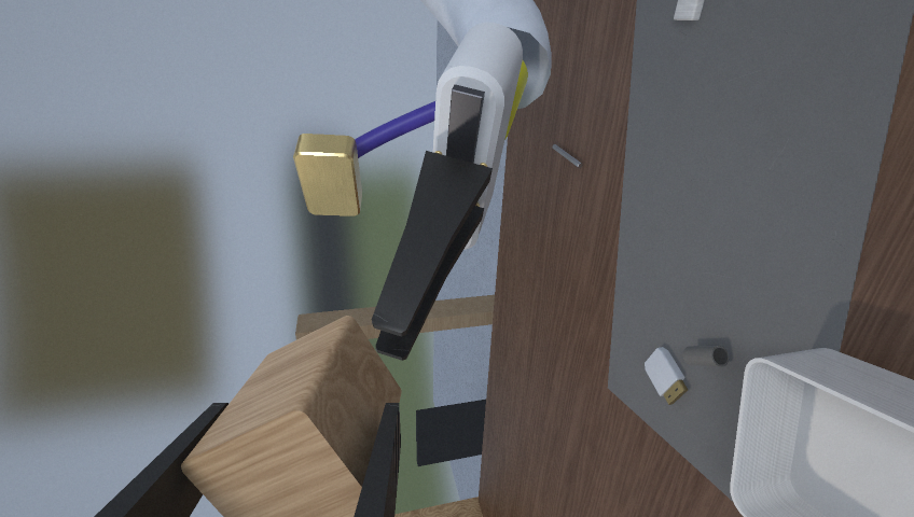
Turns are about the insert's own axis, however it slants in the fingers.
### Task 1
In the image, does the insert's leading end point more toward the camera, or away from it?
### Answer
away

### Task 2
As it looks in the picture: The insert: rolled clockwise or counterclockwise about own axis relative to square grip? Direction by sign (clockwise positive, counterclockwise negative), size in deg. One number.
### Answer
-27.6
